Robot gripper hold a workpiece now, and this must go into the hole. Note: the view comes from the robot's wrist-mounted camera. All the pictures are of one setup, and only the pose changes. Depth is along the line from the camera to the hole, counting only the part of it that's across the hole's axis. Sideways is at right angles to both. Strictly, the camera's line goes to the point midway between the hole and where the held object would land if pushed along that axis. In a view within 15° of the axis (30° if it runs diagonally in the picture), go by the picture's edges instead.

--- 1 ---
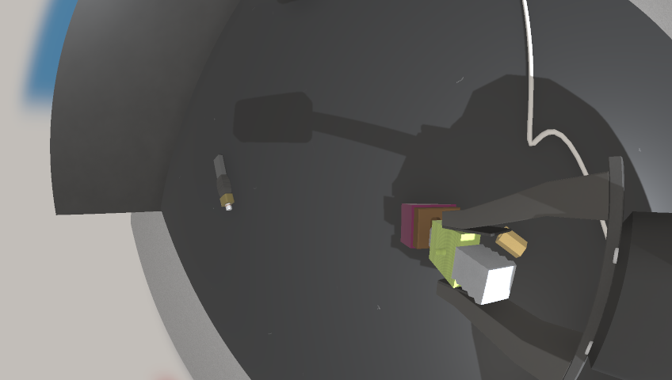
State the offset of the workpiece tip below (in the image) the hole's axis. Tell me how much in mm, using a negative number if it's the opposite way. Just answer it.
+6.0
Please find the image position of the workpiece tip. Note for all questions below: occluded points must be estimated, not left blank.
(434, 236)

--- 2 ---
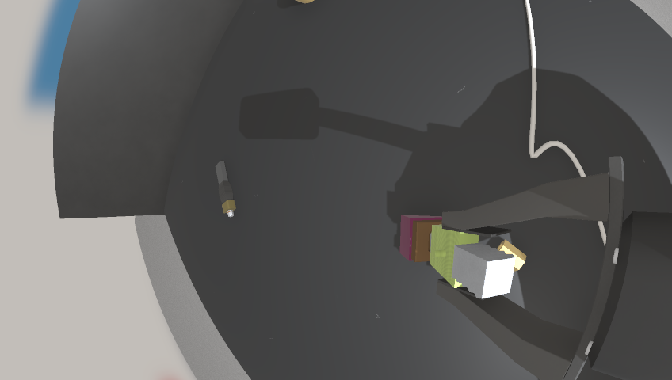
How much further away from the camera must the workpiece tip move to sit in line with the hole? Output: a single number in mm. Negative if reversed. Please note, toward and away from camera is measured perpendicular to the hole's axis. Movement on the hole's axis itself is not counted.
0.0
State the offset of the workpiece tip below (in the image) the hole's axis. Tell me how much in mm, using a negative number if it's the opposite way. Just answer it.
0.0
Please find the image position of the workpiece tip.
(434, 242)

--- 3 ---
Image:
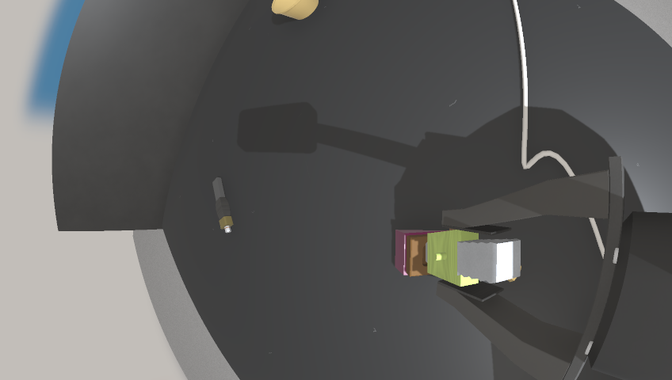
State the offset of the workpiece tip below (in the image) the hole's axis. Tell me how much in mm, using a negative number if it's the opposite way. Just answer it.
-3.2
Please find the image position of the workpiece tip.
(430, 251)

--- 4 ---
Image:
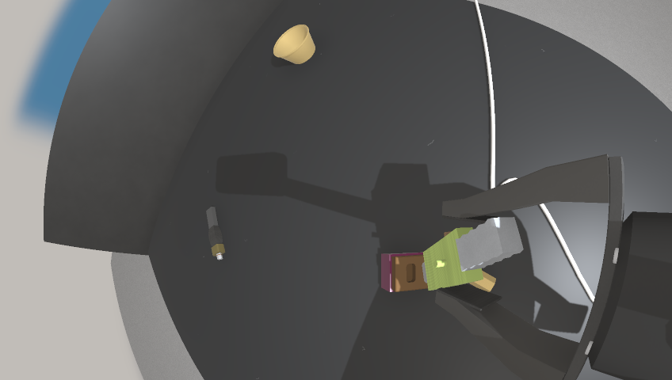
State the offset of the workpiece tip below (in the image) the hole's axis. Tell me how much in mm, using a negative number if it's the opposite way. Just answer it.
-3.3
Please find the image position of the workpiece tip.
(427, 272)

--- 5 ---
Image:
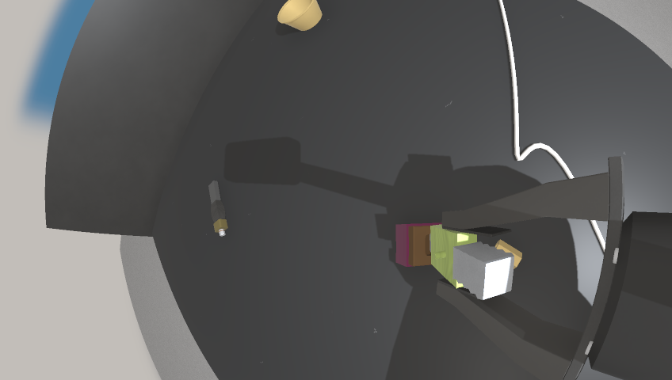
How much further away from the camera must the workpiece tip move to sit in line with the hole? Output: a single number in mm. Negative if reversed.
-0.7
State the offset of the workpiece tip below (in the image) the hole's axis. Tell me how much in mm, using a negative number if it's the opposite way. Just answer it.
-2.5
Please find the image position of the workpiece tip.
(434, 242)
